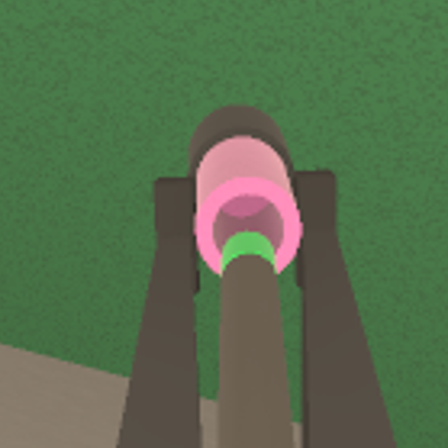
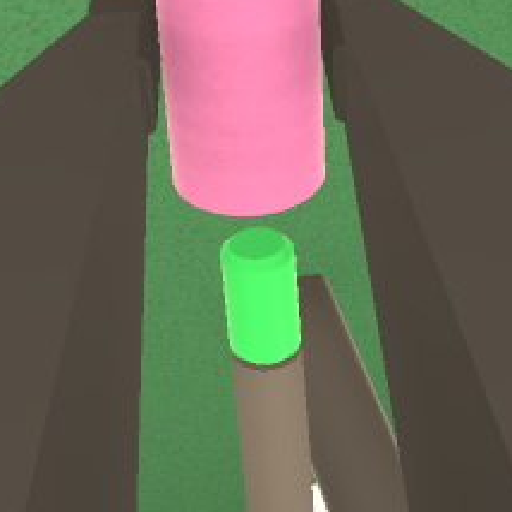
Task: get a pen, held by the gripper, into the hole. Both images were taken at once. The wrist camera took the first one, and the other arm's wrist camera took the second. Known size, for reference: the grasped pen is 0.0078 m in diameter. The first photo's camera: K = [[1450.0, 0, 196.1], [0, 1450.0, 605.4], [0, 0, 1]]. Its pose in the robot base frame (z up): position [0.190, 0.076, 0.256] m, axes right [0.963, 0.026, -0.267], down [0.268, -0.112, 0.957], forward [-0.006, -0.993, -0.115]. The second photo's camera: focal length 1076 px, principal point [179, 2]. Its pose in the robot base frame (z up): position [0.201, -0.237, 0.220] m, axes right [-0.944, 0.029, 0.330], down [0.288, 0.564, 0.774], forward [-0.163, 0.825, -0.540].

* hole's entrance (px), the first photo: [248, 230]
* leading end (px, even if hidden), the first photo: [248, 256]
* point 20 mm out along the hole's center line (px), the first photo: [252, 262]
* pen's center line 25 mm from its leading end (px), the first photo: [250, 305]
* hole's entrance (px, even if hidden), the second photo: [248, 172]
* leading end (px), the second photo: [256, 242]
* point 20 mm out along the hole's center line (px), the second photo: [258, 327]
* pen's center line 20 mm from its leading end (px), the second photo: [270, 395]
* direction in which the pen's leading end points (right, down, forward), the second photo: [-0.10, -0.93, -0.36]
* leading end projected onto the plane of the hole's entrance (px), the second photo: [252, 183]
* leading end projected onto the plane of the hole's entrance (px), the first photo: [246, 245]
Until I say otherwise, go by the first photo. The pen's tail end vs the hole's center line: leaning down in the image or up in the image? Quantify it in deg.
1° down
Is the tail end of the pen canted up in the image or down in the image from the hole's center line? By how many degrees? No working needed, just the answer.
1° down
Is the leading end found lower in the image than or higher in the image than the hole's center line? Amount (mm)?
2 mm lower
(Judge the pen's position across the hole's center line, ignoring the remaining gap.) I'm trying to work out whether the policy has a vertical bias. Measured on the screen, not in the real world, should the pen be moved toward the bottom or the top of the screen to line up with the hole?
Top
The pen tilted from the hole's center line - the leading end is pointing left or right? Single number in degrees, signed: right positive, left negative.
1
